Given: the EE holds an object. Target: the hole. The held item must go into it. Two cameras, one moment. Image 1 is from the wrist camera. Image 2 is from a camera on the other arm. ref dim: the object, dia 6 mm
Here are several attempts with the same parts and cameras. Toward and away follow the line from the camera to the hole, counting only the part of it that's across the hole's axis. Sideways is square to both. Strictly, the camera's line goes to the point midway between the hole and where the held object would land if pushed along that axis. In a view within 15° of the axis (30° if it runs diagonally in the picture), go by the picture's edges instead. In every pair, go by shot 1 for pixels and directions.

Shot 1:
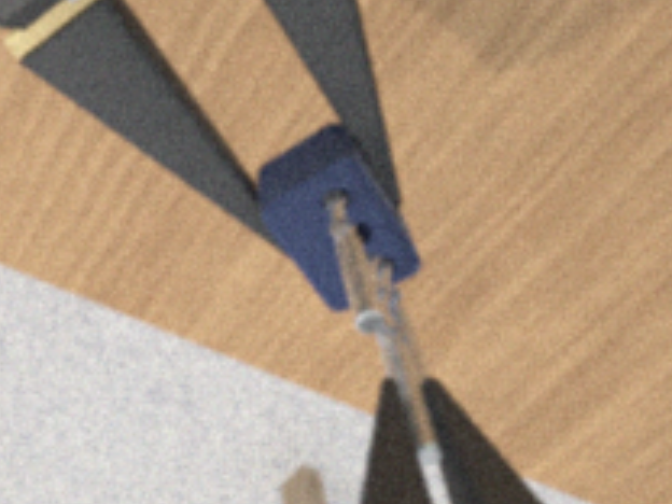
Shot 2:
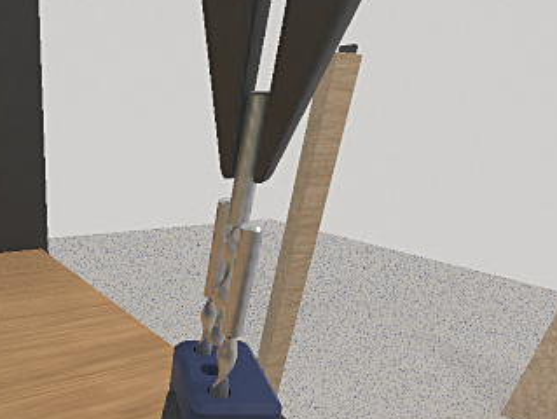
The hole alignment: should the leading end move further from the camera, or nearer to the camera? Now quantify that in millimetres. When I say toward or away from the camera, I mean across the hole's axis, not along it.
0.0 mm
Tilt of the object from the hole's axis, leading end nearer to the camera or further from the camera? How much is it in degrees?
0°
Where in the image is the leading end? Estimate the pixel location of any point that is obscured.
(366, 256)

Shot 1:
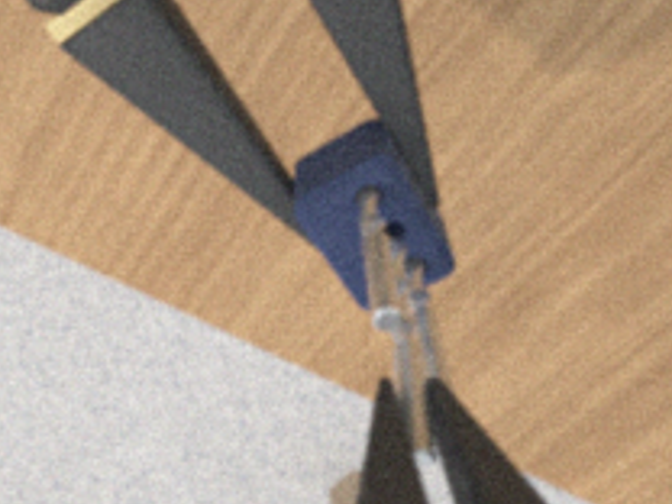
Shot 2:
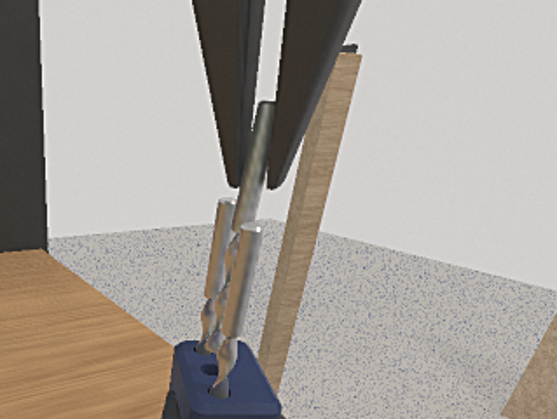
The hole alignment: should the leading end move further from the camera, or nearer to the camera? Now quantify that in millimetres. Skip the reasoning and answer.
further, 1.5 mm
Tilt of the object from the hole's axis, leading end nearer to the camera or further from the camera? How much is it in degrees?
nearer, 3°
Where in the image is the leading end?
(395, 245)

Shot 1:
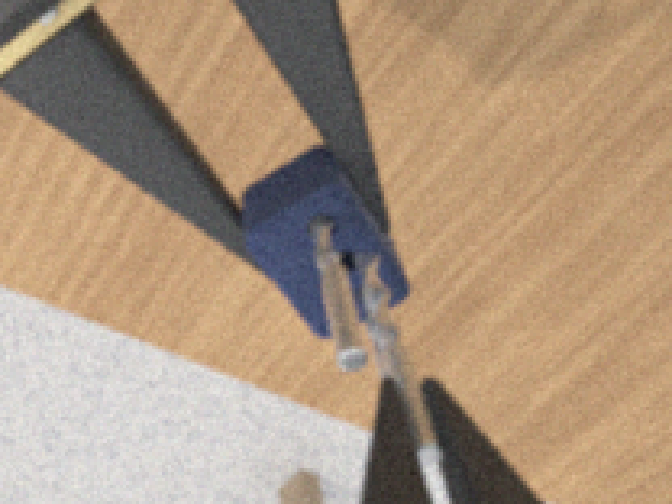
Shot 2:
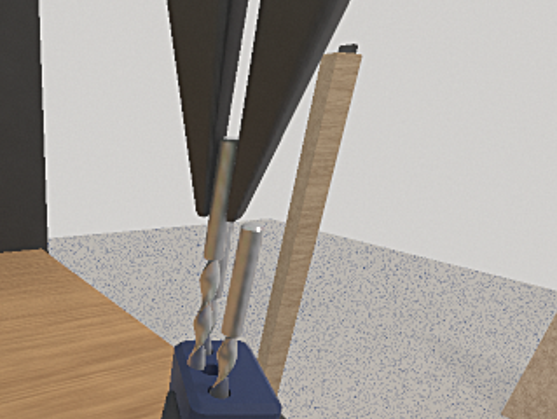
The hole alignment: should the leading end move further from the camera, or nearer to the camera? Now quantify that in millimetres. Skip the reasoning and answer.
0.0 mm
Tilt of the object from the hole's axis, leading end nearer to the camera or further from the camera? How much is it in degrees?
0°
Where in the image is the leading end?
(366, 256)
